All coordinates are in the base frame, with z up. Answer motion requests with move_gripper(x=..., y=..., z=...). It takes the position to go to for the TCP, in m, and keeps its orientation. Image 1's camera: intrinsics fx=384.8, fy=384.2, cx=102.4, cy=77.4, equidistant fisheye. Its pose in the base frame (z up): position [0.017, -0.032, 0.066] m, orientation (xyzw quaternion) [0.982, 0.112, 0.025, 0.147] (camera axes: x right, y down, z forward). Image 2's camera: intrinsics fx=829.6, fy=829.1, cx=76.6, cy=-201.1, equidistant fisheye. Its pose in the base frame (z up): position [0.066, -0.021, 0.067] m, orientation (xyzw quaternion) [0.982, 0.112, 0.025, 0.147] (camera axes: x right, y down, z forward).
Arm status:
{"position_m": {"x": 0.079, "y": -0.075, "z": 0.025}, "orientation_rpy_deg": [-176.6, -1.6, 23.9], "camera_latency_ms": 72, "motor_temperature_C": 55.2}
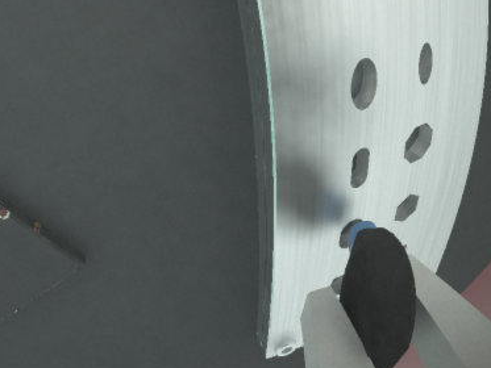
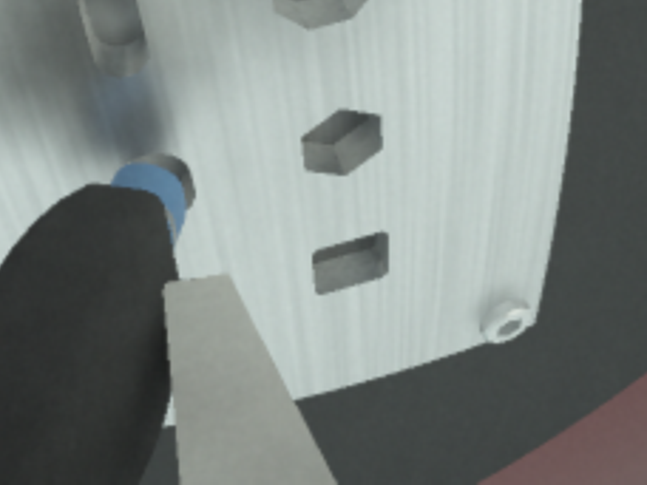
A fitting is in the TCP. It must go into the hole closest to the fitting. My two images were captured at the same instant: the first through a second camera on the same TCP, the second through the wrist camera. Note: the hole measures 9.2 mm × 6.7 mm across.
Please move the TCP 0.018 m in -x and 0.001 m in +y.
move_gripper(x=0.061, y=-0.074, z=0.025)
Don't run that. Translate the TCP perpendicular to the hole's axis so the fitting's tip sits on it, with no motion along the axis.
move_gripper(x=0.081, y=-0.078, z=0.025)
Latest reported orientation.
[-176.6, -1.6, 23.9]
